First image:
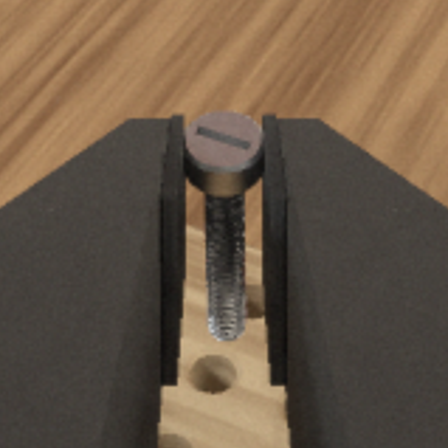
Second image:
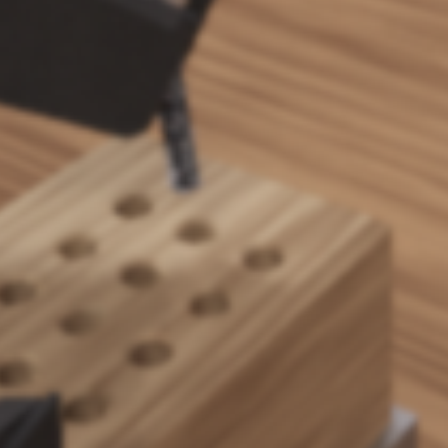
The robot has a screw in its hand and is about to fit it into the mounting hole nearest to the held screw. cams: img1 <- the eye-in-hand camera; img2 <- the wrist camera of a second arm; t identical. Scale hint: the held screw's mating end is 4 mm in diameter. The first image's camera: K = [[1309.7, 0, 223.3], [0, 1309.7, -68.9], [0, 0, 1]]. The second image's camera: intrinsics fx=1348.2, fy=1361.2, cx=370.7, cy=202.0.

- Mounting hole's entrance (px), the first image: [213, 370]
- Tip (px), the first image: [226, 326]
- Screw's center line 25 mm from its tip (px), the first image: [223, 160]
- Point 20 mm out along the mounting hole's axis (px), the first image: [212, 239]
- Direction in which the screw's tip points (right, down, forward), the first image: [0.01, 0.79, 0.61]
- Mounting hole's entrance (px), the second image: [196, 230]
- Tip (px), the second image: [186, 186]
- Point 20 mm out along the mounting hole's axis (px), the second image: [183, 91]
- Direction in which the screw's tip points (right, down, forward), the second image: [0.07, 0.84, 0.53]
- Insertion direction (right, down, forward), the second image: [0.01, 0.83, 0.55]
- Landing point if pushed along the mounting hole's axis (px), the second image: [191, 236]
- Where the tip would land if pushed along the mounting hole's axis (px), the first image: [226, 373]

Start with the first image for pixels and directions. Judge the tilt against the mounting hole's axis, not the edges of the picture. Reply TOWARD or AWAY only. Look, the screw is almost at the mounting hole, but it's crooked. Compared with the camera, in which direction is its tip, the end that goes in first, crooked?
AWAY

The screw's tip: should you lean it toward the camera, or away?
toward

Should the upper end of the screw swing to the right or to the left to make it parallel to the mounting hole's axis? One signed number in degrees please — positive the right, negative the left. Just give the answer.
+1

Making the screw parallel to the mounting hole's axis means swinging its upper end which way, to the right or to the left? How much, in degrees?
Right, 1°

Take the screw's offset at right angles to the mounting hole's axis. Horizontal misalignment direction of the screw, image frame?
right

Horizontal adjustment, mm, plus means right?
-1 mm
